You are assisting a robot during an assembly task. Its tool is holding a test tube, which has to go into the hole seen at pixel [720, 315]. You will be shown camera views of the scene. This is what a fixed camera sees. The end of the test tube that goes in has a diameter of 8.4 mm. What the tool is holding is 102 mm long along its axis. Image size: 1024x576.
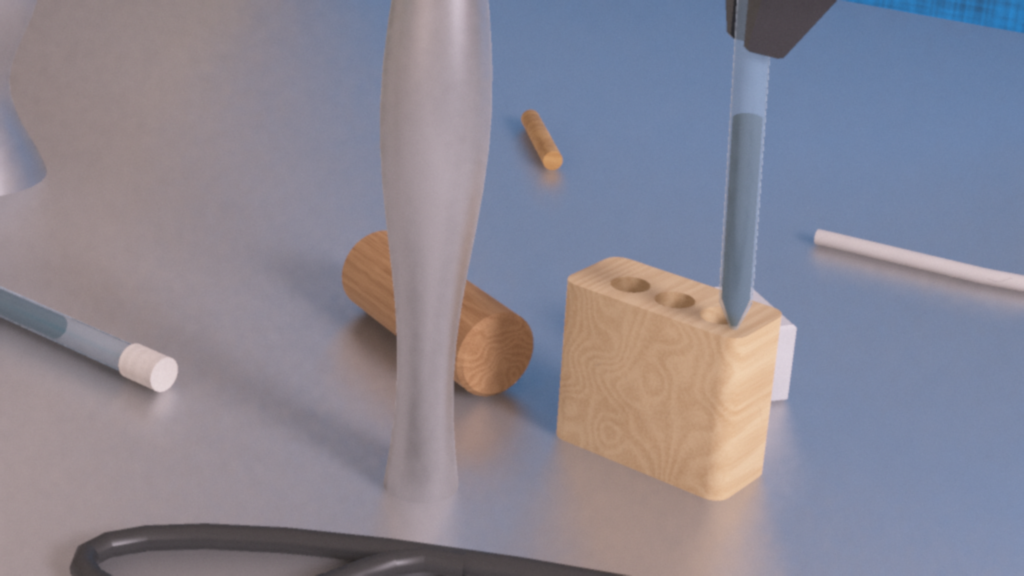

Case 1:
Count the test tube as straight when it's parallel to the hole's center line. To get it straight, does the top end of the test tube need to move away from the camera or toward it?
Away

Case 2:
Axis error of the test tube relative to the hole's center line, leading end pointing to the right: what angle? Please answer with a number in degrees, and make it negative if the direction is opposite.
+2.4

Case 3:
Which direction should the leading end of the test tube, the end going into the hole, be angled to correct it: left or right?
left

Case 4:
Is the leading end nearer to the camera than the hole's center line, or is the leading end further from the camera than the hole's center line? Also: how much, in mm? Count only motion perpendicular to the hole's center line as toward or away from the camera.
7 mm nearer

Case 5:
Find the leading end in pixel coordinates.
(733, 327)

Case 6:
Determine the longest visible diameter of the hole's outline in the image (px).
42

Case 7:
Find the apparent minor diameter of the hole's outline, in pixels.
17

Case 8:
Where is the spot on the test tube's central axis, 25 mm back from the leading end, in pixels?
(739, 237)

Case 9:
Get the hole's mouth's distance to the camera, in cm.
46.4 cm

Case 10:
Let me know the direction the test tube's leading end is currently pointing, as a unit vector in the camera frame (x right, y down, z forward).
[0.00, 0.90, 0.44]

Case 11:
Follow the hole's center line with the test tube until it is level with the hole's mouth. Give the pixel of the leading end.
(733, 328)

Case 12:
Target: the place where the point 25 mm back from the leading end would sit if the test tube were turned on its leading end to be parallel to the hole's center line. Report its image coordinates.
(744, 235)

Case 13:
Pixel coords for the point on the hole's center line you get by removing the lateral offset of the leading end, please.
(720, 314)

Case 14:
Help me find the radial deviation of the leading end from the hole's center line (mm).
8
